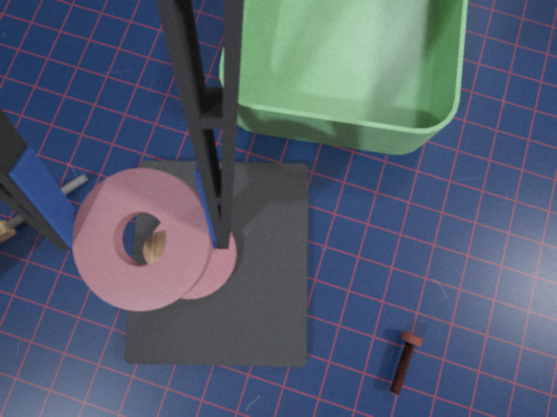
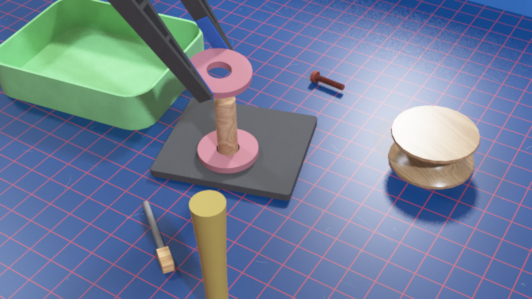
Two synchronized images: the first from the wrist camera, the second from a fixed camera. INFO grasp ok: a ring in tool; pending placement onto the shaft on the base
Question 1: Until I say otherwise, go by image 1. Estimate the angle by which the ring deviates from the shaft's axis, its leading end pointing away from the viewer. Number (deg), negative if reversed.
-4
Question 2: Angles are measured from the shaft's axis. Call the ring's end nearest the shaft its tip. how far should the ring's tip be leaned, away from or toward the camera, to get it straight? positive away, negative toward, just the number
+4°
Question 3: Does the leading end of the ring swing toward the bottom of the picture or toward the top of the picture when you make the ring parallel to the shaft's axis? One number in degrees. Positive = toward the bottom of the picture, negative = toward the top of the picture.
7
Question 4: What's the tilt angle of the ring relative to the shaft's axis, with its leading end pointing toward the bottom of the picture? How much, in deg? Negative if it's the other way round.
-7
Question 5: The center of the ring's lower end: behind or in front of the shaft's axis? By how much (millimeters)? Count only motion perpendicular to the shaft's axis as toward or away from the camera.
0.2 mm in front
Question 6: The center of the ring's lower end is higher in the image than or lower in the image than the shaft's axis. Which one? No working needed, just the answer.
higher
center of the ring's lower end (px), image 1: (147, 238)
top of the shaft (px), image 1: (163, 249)
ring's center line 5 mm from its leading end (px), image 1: (141, 238)
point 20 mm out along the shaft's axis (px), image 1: (145, 247)
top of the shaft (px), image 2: (224, 99)
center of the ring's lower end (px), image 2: (219, 75)
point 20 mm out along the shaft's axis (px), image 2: (223, 78)
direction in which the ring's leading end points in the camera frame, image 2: [-0.07, 0.67, 0.74]
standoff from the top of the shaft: 21.2 mm
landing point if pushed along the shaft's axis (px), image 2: (220, 97)
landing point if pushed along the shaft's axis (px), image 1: (165, 241)
